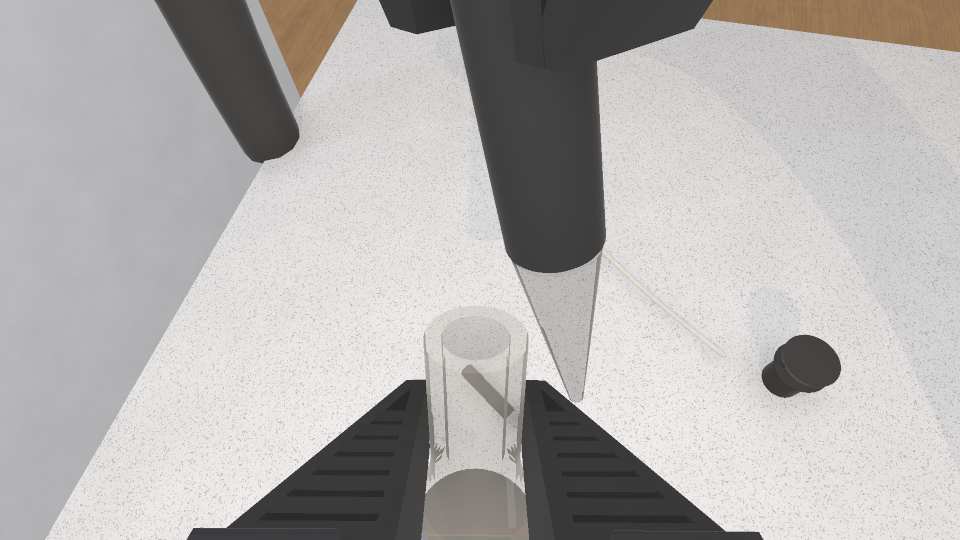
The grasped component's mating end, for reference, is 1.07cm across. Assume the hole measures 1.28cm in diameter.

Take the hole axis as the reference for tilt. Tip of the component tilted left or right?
Right
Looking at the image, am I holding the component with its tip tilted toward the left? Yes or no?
No
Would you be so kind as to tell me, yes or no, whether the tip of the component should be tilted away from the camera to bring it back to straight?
No
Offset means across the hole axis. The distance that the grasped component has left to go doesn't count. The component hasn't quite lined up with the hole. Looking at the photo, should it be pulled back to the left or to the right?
It should be pulled back to the left.
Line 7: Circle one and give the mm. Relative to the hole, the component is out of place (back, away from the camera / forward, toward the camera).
Forward, toward the camera, 15.9 mm
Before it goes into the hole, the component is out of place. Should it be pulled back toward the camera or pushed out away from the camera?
Pushed out
